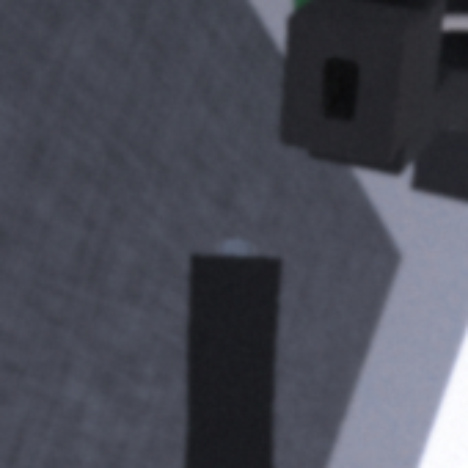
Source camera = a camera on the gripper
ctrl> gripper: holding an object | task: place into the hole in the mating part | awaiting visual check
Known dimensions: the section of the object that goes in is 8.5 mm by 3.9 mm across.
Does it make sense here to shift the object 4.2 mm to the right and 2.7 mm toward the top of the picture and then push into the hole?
No. That move goes the wrong way. Tilt the object's tail end 21 degrees to the left, pivoting on its tip. Move the object 4.2 mm to the left and 2.7 mm toward the top of the picture. Then slide it straight in.
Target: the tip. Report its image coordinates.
(235, 263)
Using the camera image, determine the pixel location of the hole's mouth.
(339, 89)
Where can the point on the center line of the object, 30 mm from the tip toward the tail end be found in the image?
(229, 427)
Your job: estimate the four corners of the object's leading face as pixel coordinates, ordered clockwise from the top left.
(223, 239), (249, 240), (246, 287), (221, 286)
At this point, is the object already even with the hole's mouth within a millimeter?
no
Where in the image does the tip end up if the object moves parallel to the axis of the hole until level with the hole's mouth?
(367, 110)
